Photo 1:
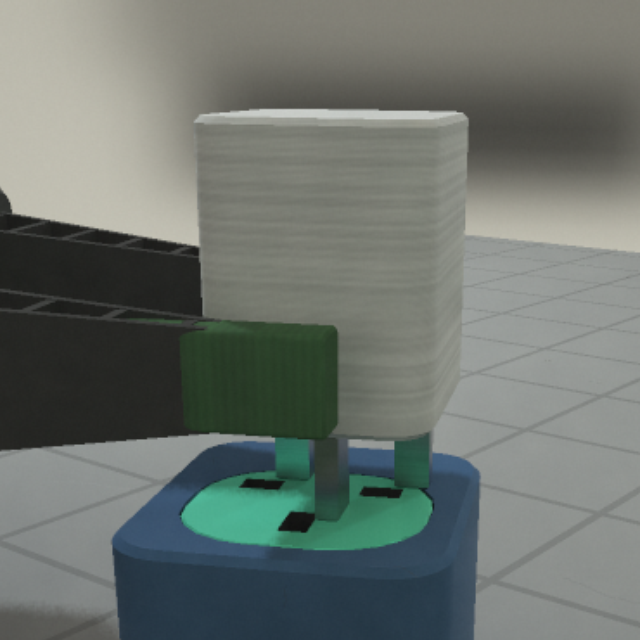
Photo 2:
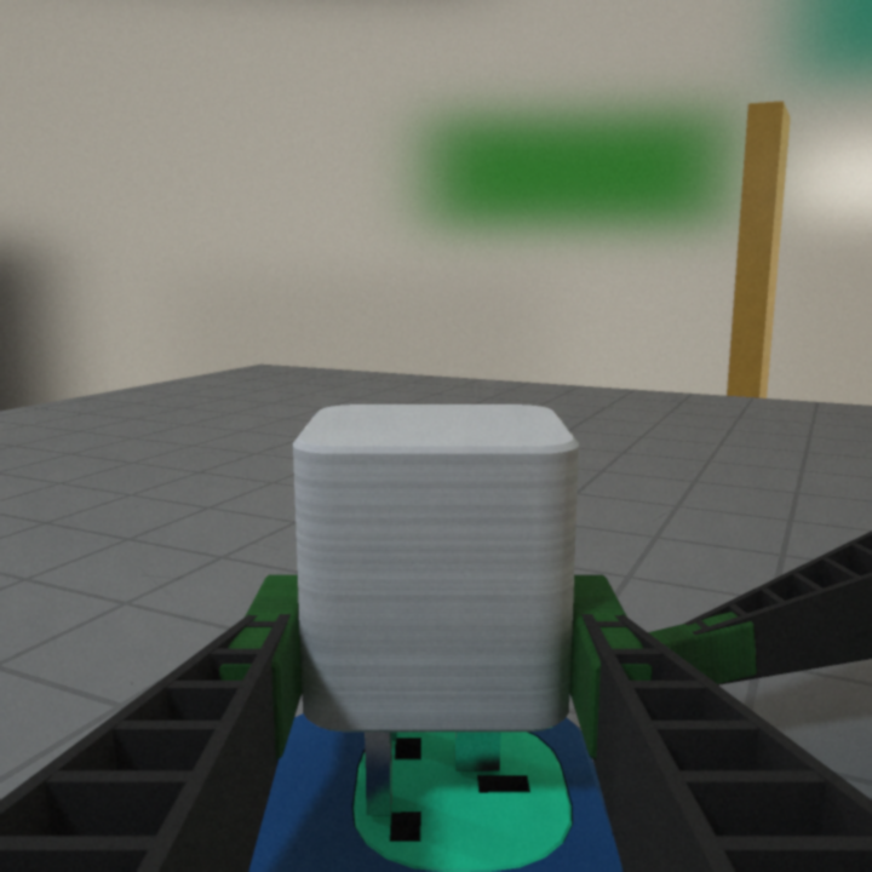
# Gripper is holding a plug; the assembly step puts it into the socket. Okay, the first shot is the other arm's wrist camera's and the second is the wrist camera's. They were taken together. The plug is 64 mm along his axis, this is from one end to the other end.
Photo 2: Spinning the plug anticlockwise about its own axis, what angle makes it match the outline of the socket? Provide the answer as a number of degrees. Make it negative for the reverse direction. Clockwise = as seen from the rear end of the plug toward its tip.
1

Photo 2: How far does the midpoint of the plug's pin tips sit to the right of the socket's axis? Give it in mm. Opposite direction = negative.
-4.5

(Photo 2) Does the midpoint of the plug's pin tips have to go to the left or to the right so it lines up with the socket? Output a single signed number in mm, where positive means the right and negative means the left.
4.5

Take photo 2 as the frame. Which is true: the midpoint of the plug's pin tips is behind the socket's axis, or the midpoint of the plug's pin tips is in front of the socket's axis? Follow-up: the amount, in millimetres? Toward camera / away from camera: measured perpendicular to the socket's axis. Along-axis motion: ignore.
behind, 4.8 mm

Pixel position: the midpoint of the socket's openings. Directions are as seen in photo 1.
(308, 506)

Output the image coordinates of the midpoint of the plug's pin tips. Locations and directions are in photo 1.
(342, 499)

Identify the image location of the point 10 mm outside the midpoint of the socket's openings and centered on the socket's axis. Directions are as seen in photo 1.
(307, 451)

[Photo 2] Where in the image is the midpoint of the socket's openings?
(460, 784)

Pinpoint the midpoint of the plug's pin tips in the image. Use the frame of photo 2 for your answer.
(436, 766)

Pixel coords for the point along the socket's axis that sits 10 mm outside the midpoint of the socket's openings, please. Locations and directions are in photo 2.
(461, 732)

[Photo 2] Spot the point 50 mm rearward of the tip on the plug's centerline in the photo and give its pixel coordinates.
(436, 502)

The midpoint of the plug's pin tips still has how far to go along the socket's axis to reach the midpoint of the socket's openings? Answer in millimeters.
0.1 mm

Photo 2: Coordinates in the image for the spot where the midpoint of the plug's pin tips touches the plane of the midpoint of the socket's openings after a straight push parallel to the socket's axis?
(436, 767)

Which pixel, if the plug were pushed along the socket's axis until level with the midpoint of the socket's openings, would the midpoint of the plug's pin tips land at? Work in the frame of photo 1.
(342, 499)
